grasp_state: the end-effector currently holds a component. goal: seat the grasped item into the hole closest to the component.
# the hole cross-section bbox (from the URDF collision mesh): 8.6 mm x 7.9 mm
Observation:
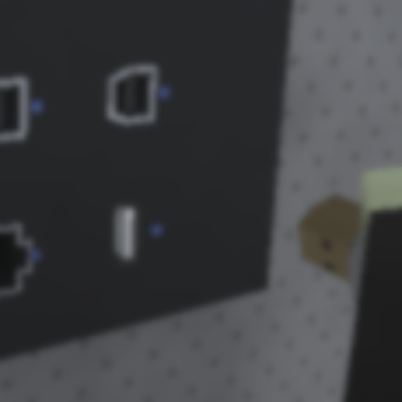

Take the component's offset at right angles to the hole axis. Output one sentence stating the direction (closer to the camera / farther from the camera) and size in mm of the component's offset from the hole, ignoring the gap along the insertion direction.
The component is 4.0 mm closer to the camera.

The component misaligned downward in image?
Yes

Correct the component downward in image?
No

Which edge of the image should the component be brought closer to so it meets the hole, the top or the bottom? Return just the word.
top

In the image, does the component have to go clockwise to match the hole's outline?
Yes.
